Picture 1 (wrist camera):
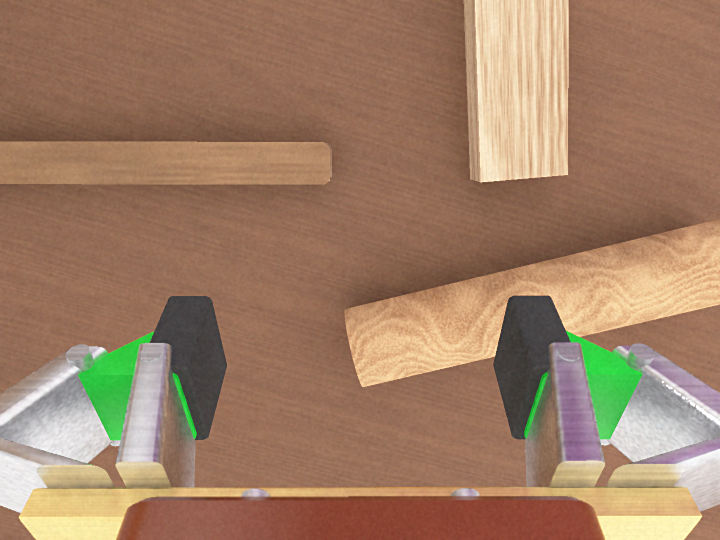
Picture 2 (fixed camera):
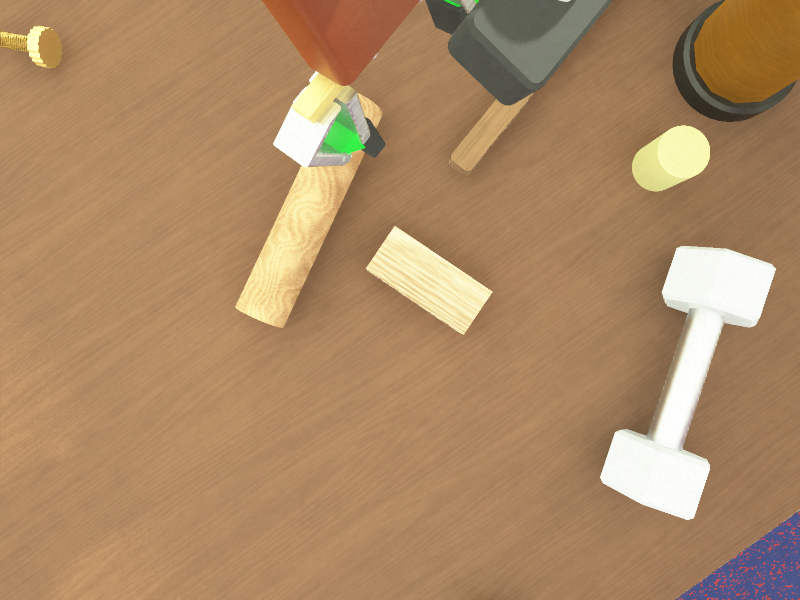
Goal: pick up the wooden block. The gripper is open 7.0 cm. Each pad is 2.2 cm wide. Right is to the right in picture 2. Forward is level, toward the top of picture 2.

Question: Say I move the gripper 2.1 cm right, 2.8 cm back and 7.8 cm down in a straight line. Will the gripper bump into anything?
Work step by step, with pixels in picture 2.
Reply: Path of the gripper's tip: (411, 84) to (439, 171)
Height above the table: 13.3 cm to 5.5 cm
Nothing is in the way.
Answer: No.
